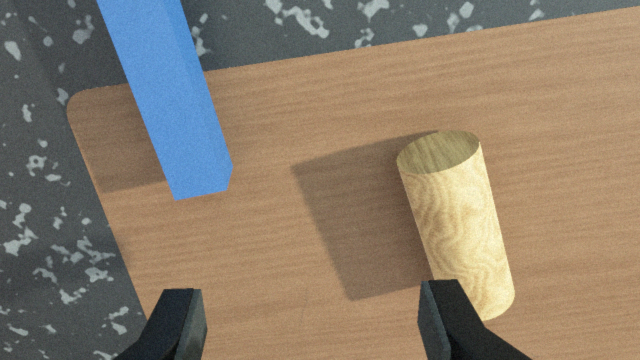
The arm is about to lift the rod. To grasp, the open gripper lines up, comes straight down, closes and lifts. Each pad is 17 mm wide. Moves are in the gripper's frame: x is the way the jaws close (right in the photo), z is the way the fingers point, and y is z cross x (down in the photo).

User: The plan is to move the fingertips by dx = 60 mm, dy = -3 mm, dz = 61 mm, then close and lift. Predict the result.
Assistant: It's held firmly, and lifts cleanly.

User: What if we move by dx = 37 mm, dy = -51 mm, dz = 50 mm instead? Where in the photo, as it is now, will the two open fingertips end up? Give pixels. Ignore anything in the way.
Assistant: (318, 96) and (504, 91)

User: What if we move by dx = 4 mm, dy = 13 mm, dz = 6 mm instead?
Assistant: (225, 327) and (424, 319)

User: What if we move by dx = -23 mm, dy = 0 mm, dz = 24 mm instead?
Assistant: (150, 264) and (339, 258)

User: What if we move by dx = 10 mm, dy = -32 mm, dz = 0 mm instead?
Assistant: (227, 217) and (463, 210)

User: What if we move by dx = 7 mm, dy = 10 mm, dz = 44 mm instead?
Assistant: (243, 252) and (410, 247)
